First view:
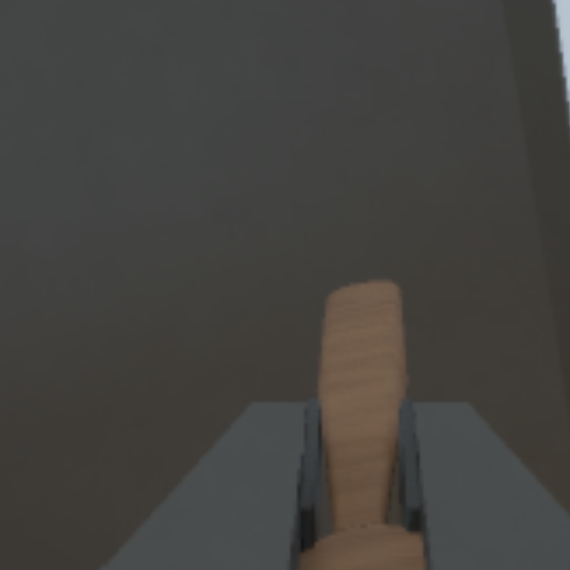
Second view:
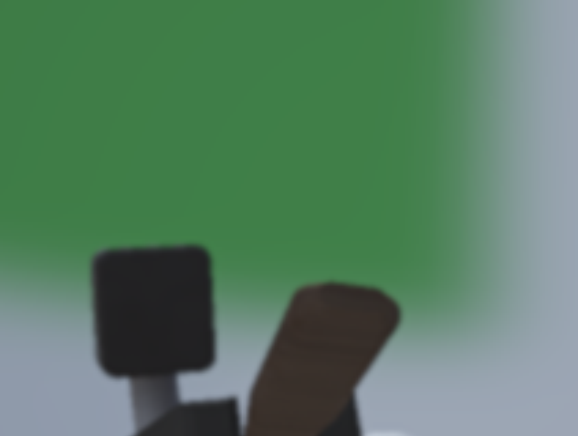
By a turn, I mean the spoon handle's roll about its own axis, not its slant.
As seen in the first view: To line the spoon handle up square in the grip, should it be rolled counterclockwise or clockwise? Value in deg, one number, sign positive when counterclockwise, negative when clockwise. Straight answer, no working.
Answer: -12.1
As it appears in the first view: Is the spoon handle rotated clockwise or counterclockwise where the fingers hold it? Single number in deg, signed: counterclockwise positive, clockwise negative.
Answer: 12.1
